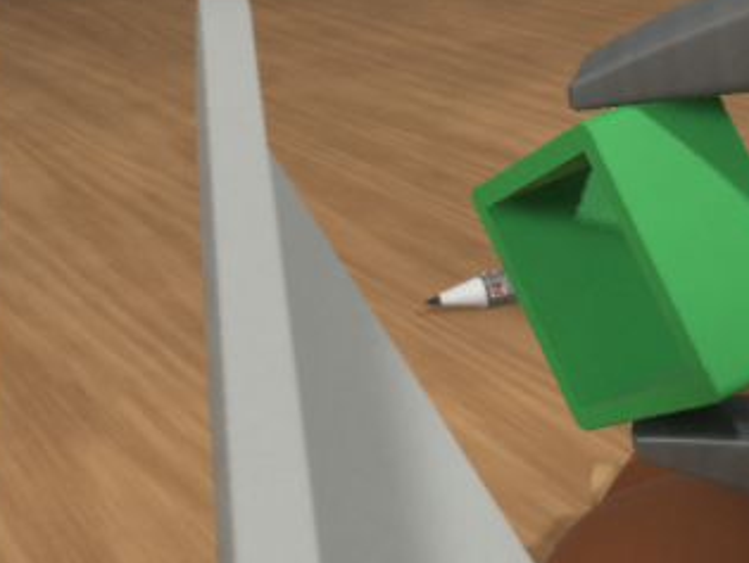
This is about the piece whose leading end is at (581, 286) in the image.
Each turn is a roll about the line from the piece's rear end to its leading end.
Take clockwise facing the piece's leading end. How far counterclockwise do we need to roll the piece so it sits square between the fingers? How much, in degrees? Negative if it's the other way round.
-28.7
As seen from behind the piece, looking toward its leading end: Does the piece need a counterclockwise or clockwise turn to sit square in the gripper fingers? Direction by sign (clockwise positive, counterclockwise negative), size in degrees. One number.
-28.7
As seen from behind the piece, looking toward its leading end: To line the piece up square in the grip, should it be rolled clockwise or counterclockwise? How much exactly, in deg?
counterclockwise, 28.7°
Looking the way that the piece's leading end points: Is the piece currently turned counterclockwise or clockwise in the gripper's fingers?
clockwise
